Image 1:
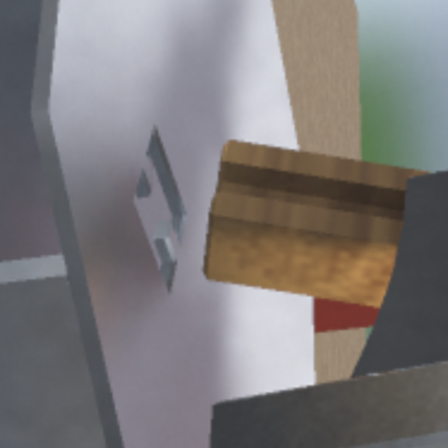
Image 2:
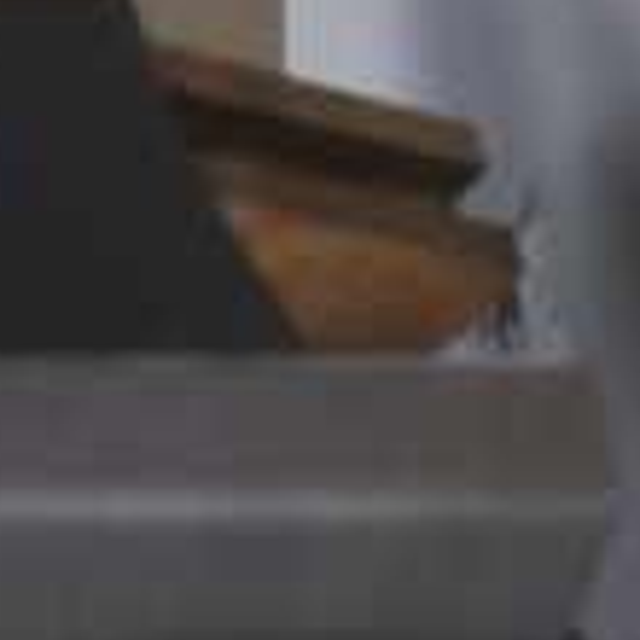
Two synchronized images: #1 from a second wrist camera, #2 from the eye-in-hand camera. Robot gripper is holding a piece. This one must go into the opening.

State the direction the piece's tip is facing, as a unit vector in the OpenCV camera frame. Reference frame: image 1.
[-0.99, -0.16, -0.04]
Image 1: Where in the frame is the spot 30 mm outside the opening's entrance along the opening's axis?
[428, 172]
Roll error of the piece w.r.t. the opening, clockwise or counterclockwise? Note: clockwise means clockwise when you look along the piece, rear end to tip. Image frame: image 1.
counterclockwise
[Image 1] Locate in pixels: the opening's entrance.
[162, 208]
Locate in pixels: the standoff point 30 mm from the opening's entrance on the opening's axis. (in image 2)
[44, 302]
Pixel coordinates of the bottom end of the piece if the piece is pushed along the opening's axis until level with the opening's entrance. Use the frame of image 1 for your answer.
[174, 213]
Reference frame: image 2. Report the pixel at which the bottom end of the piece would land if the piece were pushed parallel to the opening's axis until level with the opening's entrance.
[524, 256]
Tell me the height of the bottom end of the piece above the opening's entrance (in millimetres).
5 mm
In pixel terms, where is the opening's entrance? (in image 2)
[516, 321]
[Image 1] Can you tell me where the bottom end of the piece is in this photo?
[212, 208]
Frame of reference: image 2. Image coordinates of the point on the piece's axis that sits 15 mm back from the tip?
[252, 205]
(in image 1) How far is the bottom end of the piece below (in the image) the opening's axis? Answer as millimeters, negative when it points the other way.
1
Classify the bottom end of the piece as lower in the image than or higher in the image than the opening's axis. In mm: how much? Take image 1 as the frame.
lower, 1 mm
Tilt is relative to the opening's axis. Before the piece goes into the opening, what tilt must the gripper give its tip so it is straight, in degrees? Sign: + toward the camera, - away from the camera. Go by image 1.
-12°
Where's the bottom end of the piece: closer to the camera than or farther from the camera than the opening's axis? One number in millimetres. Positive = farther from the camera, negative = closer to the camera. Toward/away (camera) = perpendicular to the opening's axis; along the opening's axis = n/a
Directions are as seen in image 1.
4
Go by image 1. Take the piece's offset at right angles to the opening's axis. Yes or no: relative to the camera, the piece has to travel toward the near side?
Yes
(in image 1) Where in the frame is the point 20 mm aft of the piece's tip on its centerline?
[385, 236]
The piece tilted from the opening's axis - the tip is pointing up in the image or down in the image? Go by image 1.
up
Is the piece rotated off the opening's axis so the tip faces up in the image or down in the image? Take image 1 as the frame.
up
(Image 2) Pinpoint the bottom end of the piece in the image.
[452, 253]
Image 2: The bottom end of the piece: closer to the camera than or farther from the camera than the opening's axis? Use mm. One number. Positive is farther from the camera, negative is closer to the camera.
-1
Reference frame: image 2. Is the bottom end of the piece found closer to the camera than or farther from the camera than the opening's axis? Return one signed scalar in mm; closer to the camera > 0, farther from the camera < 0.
1
